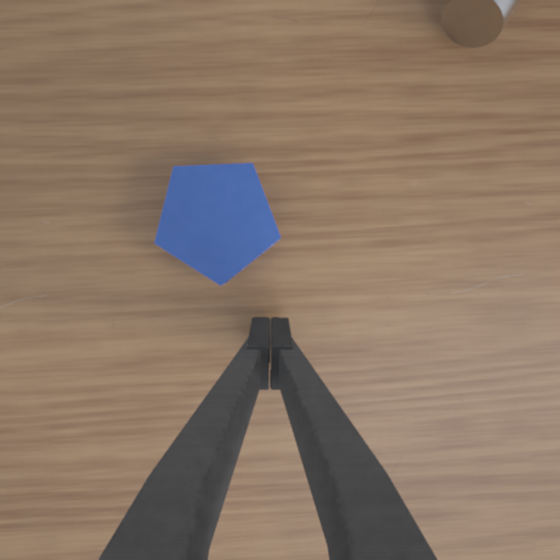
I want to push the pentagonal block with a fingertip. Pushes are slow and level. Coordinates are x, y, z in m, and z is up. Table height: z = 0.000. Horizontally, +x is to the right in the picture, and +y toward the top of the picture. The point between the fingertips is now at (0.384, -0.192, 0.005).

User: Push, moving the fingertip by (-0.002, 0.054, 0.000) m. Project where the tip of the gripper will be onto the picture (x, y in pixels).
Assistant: (265, 199)

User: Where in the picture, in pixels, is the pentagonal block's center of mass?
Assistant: (219, 221)

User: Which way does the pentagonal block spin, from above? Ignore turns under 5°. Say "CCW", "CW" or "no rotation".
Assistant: CCW
